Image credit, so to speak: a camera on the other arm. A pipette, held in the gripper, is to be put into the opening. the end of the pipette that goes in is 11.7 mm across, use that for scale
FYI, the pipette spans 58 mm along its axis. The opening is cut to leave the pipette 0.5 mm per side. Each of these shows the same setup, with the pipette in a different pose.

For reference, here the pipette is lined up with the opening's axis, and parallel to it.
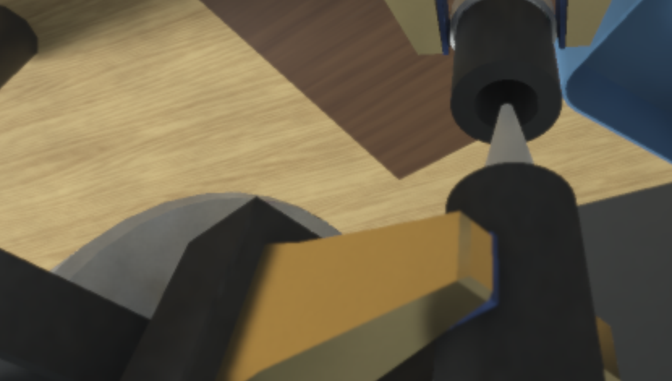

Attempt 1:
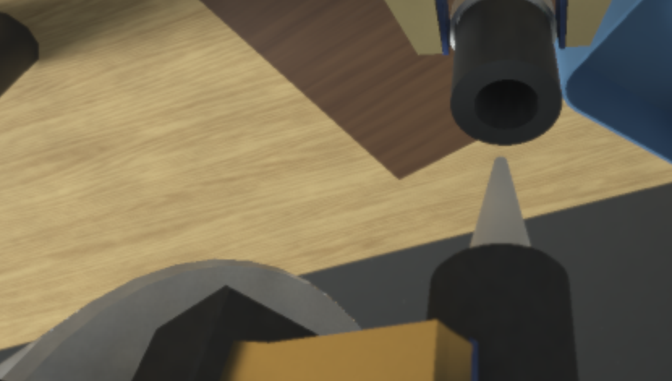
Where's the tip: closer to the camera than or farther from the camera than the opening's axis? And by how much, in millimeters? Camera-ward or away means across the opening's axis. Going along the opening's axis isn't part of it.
4 mm farther
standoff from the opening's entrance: 10 mm

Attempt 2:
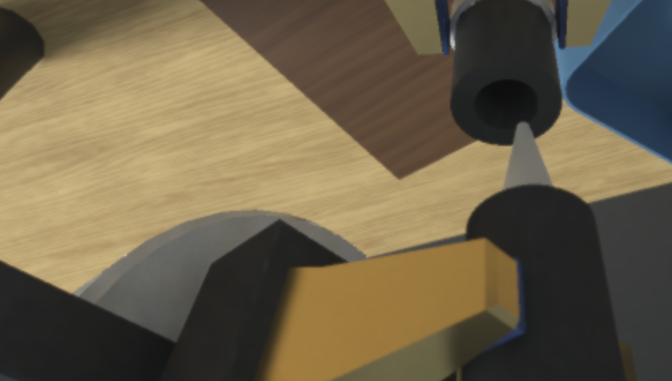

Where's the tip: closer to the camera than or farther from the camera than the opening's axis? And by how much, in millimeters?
4 mm farther
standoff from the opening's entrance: 2 mm

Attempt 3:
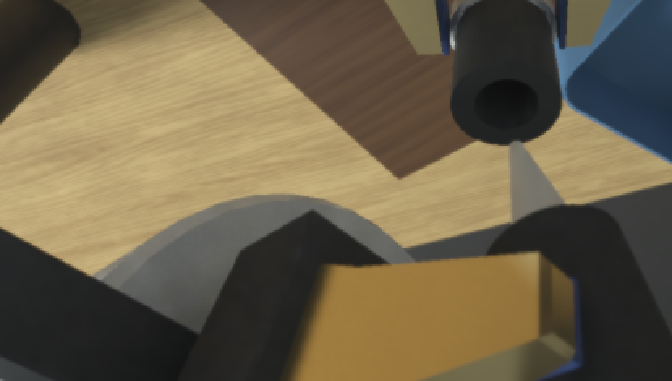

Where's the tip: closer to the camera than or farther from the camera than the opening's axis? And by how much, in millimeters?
1 mm closer
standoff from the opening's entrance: 12 mm

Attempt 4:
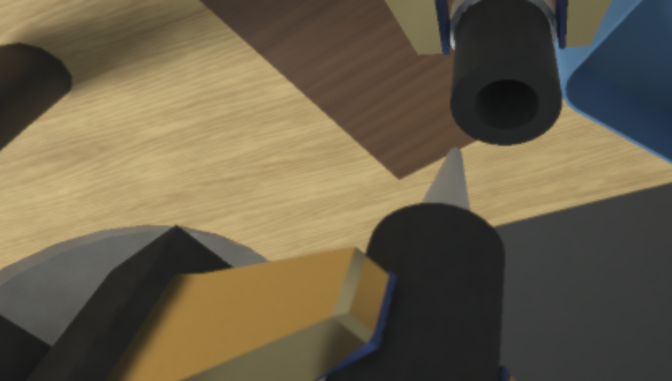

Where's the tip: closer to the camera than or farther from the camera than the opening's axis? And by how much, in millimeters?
6 mm farther
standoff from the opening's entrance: 7 mm

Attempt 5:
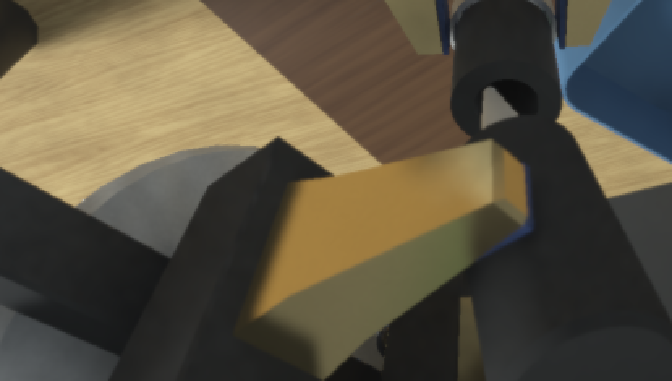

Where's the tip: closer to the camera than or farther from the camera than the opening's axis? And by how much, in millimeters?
4 mm closer
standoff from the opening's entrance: 0 mm
